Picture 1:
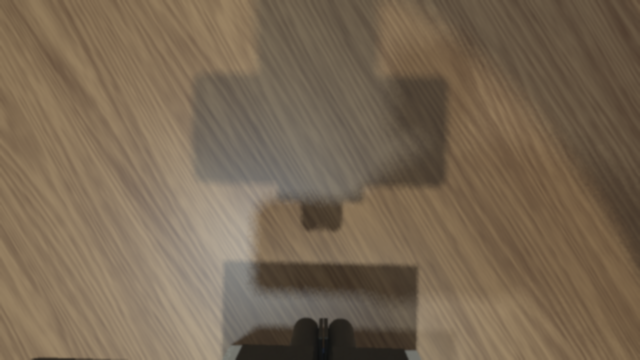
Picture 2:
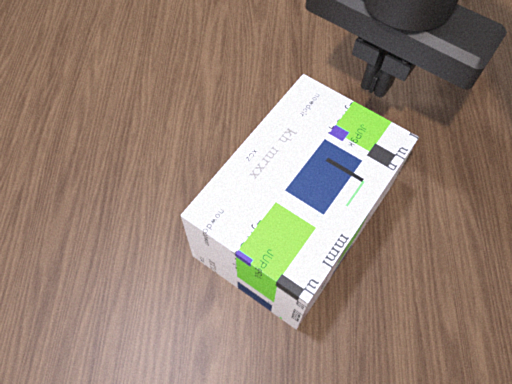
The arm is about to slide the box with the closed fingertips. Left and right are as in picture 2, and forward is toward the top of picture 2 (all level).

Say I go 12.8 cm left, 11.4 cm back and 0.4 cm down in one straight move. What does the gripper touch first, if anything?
The box
